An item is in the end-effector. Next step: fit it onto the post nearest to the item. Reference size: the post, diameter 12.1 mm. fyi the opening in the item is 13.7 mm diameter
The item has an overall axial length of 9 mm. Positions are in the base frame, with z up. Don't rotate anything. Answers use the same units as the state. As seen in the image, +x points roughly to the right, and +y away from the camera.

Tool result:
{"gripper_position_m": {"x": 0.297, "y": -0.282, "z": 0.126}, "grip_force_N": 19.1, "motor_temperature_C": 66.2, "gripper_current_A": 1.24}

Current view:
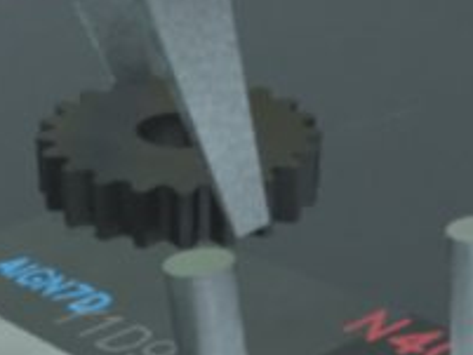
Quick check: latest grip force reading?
19.1 N
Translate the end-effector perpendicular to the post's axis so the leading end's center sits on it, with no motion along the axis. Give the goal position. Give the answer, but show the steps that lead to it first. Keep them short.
Now at {"x": 0.297, "y": -0.282, "z": 0.126}
Move by {"x": 0.001, "y": 0.001, "z": 0.000}
x: 0.297 + 0.001 = 0.298
y: -0.282 + 0.001 = -0.281
z: 0.126 + 0.000 = 0.126
=> {"x": 0.298, "y": -0.281, "z": 0.126}
